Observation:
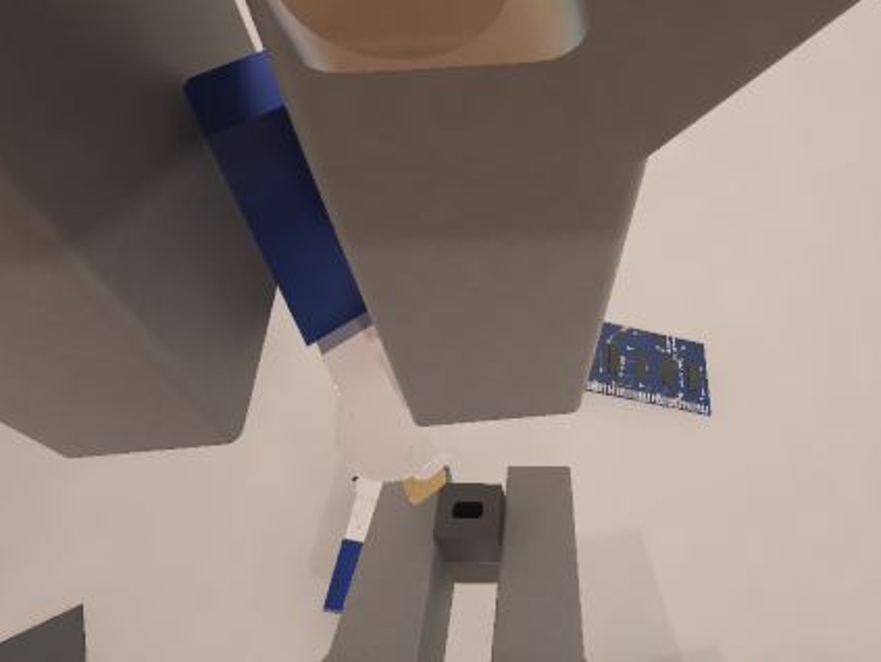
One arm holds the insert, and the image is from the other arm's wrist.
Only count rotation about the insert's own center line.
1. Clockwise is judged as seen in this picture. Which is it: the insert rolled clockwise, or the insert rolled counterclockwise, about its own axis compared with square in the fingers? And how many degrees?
counterclockwise, 32°
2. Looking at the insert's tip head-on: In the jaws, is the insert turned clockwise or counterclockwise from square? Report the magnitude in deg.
clockwise, 32°
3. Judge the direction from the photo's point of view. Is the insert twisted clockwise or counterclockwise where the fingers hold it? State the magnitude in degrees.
counterclockwise, 32°
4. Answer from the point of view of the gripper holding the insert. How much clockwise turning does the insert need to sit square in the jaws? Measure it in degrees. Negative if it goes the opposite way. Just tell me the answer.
32
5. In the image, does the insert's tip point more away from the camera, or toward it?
away
